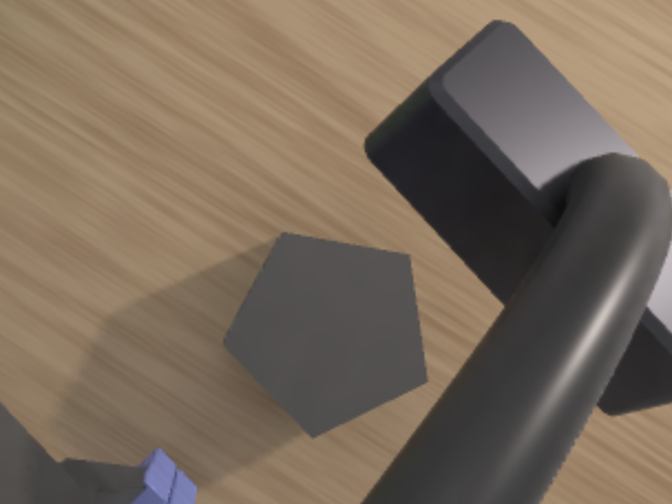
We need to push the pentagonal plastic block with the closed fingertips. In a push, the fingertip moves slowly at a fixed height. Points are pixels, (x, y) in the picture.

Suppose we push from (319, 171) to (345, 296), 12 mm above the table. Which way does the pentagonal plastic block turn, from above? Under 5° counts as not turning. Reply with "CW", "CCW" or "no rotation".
CW
